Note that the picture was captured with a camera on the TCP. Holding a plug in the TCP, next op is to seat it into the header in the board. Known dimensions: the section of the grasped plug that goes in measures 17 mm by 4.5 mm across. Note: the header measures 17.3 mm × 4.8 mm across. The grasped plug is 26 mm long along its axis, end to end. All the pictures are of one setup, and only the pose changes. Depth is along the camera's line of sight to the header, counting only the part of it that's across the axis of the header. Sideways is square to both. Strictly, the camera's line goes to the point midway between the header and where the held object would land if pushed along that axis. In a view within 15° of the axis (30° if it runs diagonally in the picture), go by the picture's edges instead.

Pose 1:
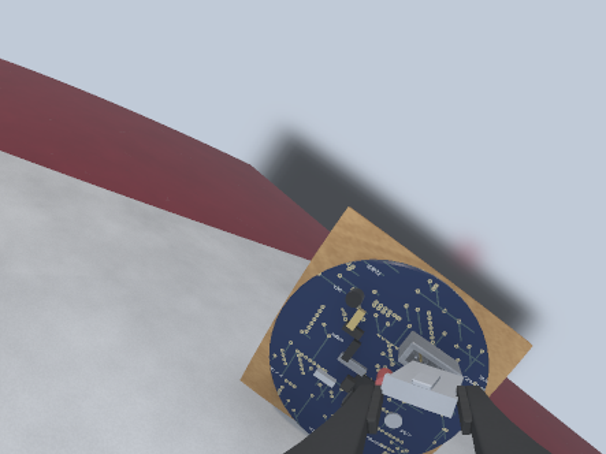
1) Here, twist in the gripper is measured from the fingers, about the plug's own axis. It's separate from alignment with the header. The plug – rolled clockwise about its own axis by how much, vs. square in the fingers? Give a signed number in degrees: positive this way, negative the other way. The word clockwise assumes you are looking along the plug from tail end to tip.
16
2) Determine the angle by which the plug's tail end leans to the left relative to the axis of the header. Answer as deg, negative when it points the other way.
12
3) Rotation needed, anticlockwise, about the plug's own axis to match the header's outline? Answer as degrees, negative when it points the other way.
-22
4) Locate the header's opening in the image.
(430, 369)

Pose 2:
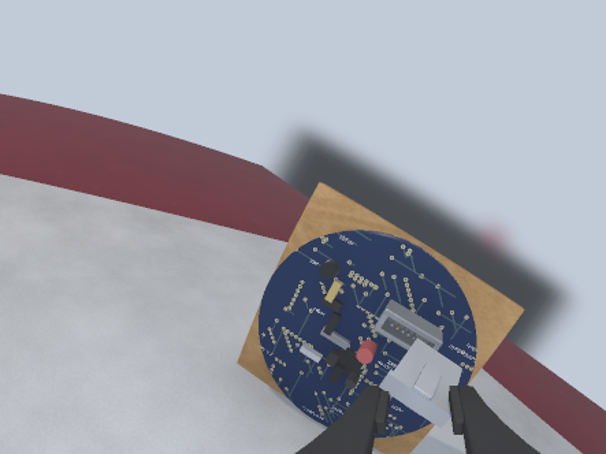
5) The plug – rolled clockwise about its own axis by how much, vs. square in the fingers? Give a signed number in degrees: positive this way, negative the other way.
32
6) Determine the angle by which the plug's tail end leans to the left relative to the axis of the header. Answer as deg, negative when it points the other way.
11
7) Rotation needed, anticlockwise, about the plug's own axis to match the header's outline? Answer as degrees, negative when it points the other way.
0
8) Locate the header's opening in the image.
(407, 336)

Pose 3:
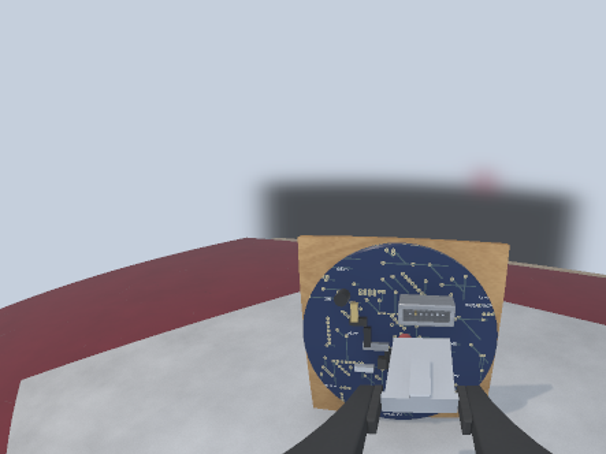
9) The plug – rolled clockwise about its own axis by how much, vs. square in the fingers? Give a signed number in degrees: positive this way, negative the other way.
0
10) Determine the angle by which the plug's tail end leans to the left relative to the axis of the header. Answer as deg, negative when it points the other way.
1
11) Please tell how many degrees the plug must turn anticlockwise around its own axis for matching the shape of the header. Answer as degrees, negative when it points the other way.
-2
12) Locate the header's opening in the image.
(426, 316)

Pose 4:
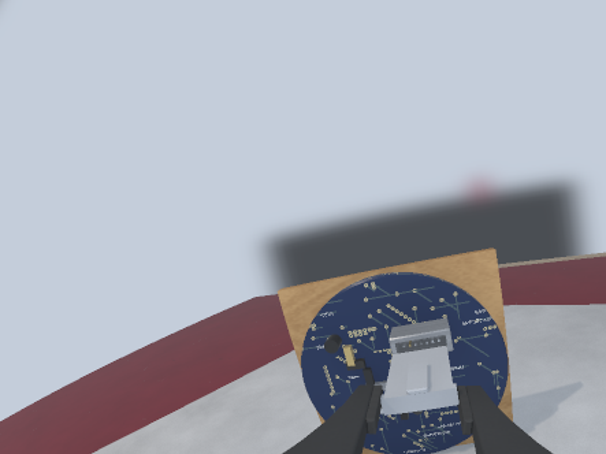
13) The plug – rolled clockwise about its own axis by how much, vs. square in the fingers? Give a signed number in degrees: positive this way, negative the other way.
-11
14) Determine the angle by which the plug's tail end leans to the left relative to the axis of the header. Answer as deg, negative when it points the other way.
0
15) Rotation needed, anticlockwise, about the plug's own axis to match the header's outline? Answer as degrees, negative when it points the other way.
0
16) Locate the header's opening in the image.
(421, 345)

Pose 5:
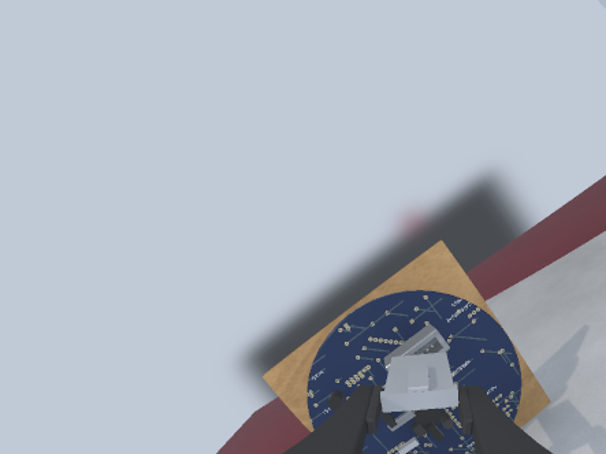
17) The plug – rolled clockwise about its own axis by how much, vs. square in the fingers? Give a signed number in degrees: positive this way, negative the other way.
-6
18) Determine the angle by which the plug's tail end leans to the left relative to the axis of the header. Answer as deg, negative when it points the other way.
10
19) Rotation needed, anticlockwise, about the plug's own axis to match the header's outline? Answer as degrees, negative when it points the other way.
30
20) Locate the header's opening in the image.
(418, 358)

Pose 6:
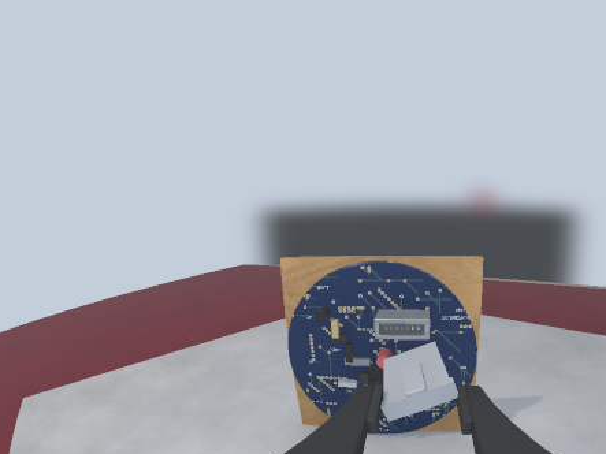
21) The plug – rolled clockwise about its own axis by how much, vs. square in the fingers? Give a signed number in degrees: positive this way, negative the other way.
-20
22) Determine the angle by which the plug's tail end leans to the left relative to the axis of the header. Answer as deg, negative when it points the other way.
-6
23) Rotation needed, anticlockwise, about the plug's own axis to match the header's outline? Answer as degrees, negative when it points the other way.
-20
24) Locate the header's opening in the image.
(401, 329)

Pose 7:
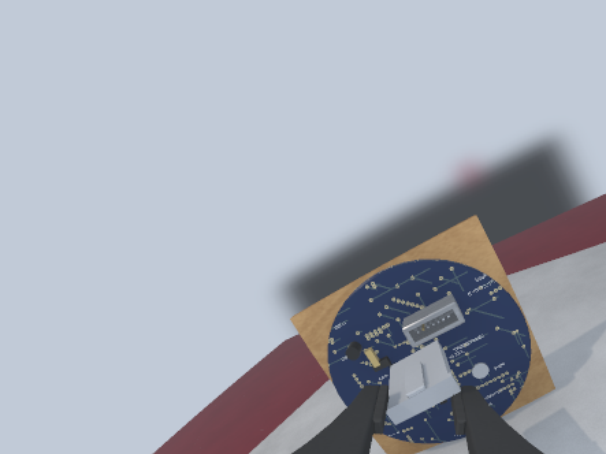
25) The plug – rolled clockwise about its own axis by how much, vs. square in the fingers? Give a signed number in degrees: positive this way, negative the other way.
-31
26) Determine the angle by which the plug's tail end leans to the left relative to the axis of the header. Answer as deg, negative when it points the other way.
-4
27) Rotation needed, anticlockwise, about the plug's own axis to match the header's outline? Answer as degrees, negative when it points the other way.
-2
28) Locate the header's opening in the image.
(433, 326)

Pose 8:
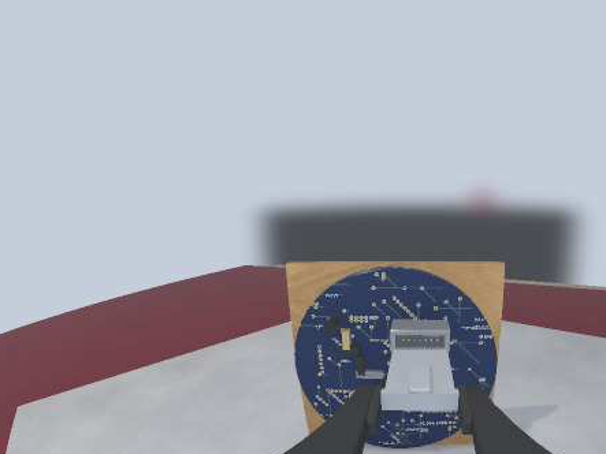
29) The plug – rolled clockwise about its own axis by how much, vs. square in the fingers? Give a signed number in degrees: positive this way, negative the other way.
0
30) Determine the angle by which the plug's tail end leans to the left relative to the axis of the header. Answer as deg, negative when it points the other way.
0
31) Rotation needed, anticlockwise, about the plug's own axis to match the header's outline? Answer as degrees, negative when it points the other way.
0
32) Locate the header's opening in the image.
(420, 341)
